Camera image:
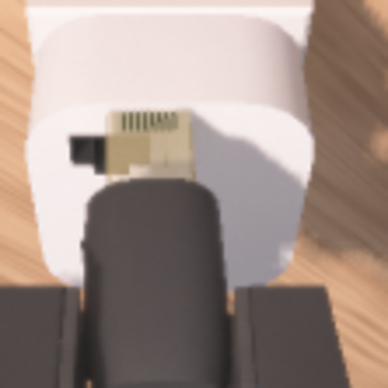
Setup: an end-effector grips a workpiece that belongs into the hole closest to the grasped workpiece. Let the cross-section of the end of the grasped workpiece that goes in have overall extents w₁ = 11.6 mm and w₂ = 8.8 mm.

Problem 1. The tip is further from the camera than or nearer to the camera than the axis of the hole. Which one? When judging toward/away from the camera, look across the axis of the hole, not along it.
Nearer
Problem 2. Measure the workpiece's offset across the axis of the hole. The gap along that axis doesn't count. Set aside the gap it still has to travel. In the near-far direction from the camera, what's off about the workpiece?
It's too near the camera.
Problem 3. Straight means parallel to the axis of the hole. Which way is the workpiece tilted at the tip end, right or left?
Left
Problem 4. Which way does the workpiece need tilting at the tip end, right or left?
Right
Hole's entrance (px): [110, 150]
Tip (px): [148, 125]
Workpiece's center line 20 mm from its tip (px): [153, 239]
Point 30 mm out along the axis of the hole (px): [102, 329]
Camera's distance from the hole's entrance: 13.5 cm
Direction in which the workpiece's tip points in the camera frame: [-0.03, -0.77, 0.63]
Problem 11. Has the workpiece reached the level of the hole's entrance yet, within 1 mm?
Yes
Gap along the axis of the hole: 0 mm
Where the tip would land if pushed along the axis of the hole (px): [148, 123]
